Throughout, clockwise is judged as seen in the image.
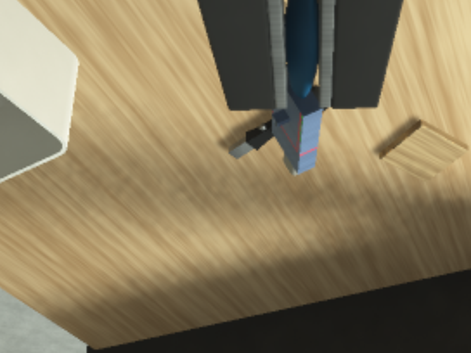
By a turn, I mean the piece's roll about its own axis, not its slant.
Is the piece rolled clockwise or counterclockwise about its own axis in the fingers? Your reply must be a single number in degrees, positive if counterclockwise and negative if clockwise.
28
